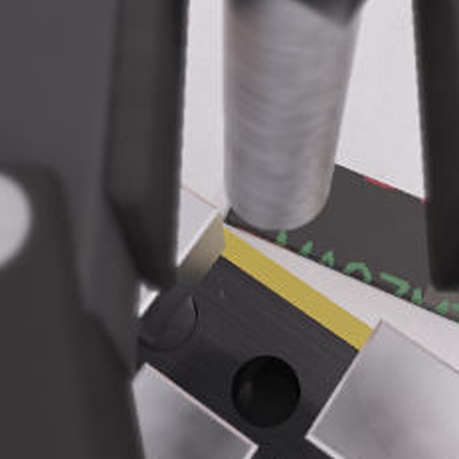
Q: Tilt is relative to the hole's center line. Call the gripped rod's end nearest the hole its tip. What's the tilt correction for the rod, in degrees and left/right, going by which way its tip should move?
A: 2° right
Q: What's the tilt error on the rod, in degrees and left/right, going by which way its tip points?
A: 2° left
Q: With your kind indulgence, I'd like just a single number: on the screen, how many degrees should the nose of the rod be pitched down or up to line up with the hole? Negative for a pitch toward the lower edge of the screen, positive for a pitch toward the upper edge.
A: +4°
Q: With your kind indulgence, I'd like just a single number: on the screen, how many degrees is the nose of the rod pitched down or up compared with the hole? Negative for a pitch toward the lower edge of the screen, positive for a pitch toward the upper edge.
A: -4°
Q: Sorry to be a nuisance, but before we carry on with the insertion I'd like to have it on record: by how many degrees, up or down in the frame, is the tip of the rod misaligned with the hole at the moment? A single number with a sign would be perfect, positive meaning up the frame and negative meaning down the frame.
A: -4°
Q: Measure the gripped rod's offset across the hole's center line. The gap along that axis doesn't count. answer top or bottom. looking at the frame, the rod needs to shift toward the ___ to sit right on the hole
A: bottom
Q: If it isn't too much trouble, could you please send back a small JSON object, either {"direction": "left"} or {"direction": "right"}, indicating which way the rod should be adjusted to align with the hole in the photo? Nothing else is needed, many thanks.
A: {"direction": "left"}
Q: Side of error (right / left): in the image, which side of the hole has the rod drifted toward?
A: Right
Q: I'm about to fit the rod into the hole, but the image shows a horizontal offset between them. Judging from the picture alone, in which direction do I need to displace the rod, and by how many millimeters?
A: Left, 2.0 mm.
